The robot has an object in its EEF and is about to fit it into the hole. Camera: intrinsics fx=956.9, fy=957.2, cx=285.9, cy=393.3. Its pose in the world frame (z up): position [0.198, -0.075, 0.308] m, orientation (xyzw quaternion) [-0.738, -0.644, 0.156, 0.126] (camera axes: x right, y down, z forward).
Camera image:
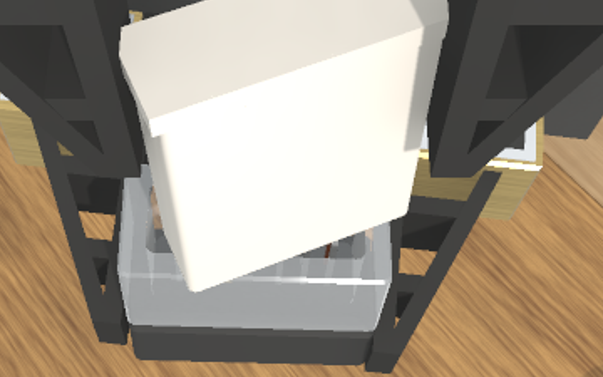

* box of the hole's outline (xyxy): [145, 184, 366, 259]
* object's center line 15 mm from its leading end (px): x=286, y=127
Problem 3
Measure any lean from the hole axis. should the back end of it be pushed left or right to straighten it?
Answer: right
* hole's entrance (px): x=256, y=221
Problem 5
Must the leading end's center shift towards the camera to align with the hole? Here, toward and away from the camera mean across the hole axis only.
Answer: no
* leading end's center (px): x=286, y=221
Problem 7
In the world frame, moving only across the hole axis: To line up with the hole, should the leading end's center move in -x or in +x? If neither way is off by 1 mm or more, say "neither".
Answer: -x
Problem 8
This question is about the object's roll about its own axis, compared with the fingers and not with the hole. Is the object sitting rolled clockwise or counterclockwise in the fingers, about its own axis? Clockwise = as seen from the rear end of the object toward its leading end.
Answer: counterclockwise
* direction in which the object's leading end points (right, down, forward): [0.00, 0.39, 0.92]
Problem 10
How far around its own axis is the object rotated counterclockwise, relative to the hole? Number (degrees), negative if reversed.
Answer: 23
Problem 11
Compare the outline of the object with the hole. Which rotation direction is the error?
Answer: Counterclockwise
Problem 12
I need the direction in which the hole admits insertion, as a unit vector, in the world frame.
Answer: [-0.02, -0.13, -0.99]
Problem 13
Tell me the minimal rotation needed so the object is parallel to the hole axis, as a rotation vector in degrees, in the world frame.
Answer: [-3, 0, 0]
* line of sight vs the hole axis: 33°
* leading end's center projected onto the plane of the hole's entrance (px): x=281, y=264
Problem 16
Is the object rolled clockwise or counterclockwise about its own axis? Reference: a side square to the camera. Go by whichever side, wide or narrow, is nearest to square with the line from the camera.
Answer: counterclockwise
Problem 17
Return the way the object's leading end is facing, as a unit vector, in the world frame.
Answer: [-0.01, -0.07, -1.00]
